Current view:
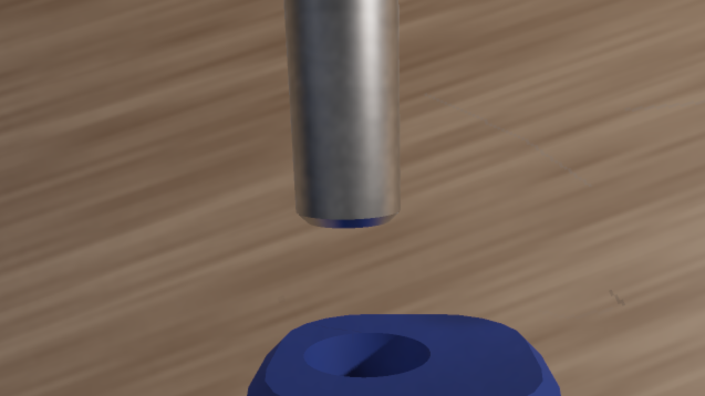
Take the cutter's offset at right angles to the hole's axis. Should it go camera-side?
Yes.
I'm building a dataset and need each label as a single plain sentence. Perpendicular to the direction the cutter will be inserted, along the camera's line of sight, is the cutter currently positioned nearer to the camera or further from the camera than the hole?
It is positioned further from the camera.
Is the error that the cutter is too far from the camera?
Yes
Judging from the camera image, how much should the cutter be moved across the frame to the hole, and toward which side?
1.3 mm toward the right
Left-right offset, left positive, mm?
1.3 mm
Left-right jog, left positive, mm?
-1.3 mm
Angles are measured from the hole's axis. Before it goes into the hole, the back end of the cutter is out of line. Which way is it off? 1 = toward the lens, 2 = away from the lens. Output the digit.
1
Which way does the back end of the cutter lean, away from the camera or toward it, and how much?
Toward the camera, 2 degrees.
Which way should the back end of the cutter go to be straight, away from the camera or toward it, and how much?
Away from the camera, 2 degrees.
